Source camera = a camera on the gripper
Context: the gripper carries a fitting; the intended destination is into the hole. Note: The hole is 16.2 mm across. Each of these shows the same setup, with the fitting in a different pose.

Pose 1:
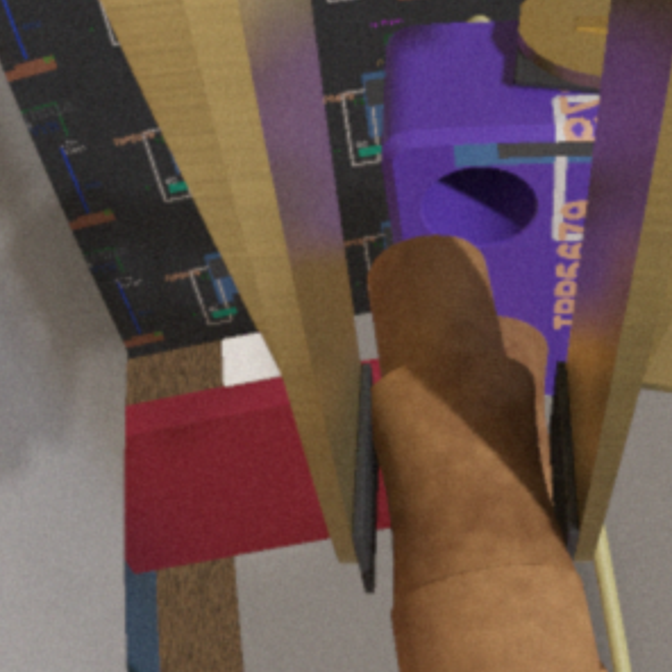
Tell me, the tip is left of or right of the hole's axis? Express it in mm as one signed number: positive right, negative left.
-7

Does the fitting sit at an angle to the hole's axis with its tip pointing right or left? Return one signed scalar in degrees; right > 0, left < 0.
-8

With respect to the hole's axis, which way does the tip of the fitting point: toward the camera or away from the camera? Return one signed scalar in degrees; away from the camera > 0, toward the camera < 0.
-4

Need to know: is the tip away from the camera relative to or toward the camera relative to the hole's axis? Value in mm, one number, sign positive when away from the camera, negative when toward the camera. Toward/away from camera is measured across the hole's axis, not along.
-2
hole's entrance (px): (479, 208)

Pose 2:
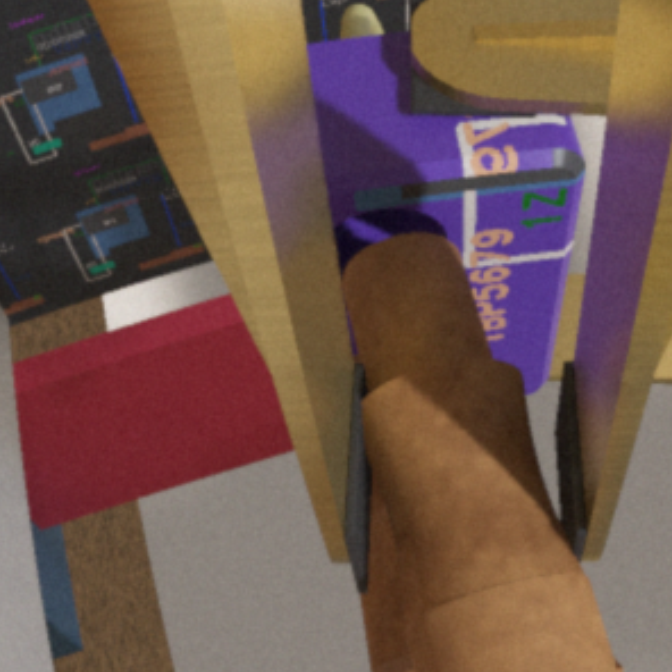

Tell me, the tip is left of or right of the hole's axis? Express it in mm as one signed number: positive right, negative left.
2

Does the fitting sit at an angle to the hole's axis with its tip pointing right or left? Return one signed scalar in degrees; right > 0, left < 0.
-6

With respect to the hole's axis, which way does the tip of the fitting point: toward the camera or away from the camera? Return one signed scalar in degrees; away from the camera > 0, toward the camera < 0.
-3
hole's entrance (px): (384, 248)

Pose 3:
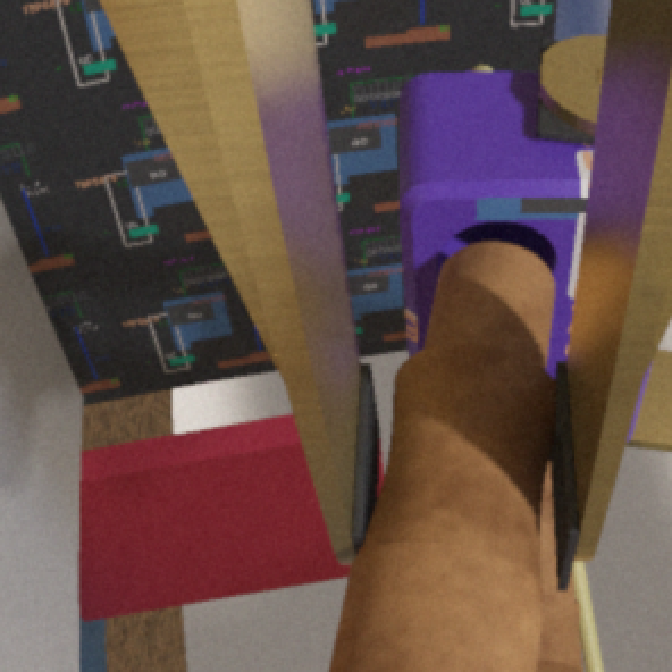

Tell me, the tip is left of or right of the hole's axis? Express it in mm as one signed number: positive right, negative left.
0

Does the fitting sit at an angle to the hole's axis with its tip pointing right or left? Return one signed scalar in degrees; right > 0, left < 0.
11

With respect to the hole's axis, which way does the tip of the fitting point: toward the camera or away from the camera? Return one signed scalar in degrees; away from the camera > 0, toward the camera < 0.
1

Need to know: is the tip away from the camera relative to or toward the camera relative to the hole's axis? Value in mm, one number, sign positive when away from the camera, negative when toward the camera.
0
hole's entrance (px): (496, 264)

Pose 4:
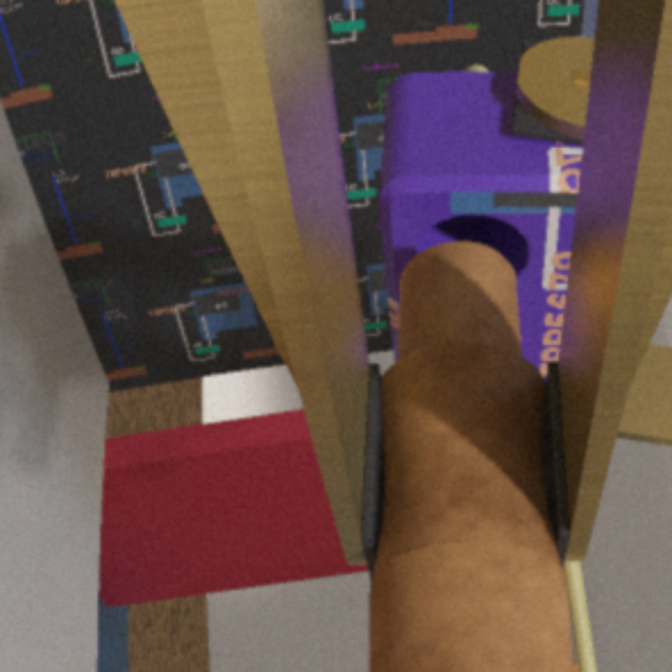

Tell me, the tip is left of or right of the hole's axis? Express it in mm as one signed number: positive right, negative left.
-2

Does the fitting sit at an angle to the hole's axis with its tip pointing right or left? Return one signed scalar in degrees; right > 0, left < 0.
-1

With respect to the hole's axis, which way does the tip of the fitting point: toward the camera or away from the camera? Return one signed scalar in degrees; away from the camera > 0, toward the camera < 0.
1

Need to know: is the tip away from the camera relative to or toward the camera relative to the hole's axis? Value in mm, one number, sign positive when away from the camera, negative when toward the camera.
-4
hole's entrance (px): (472, 255)

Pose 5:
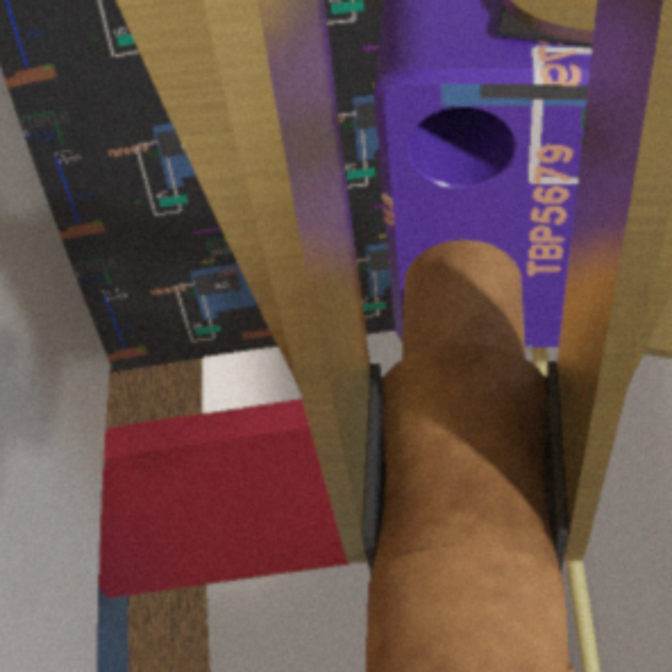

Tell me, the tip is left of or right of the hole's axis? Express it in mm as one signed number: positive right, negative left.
0

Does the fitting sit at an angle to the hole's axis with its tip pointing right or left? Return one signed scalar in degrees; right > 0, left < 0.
0

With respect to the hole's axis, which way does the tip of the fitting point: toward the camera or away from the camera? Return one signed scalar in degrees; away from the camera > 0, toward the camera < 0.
0

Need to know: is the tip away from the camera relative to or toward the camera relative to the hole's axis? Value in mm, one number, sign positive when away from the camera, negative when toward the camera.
0
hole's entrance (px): (461, 148)

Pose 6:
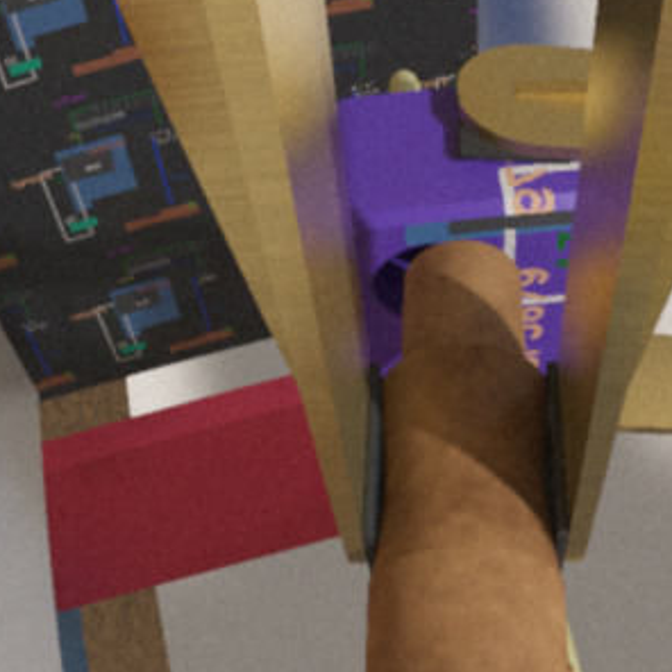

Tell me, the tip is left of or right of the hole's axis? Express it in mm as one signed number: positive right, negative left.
5

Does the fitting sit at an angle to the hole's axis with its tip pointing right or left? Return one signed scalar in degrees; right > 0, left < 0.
7

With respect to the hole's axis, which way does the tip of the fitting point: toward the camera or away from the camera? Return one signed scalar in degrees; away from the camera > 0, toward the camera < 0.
3

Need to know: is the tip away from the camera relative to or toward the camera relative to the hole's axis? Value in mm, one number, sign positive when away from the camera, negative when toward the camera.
-5
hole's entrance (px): (429, 283)

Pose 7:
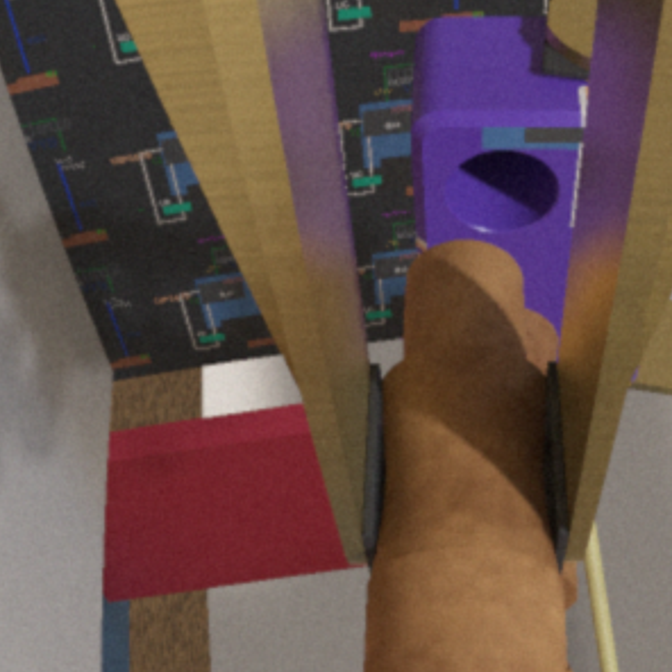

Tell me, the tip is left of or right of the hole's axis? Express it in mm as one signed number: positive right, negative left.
-6

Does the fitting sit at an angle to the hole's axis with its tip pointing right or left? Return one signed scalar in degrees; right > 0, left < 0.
0

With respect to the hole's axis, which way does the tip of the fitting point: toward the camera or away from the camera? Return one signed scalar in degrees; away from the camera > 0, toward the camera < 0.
0

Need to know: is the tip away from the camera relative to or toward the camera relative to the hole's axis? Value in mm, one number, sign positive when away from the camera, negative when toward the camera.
1
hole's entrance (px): (502, 193)

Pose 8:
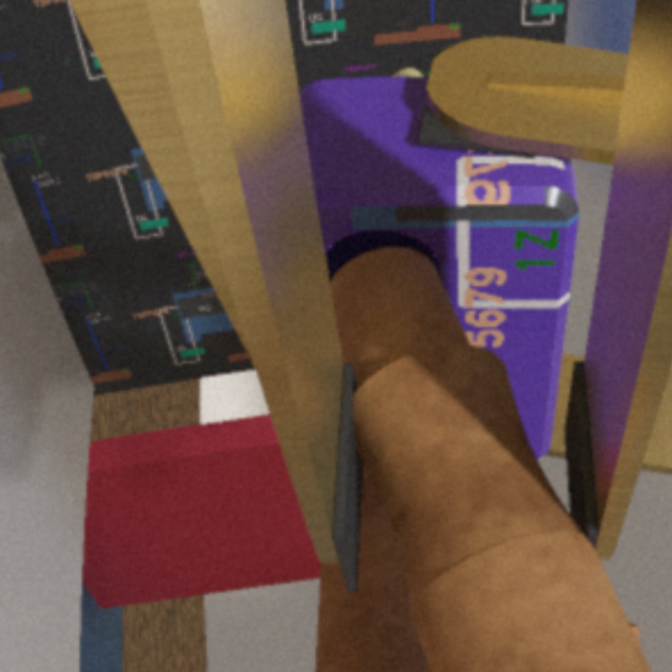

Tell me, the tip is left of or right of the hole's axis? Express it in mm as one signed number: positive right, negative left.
0

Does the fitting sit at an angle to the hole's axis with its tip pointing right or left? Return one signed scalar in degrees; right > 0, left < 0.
-20

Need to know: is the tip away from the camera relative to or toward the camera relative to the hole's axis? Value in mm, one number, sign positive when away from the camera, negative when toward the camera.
0
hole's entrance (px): (380, 273)
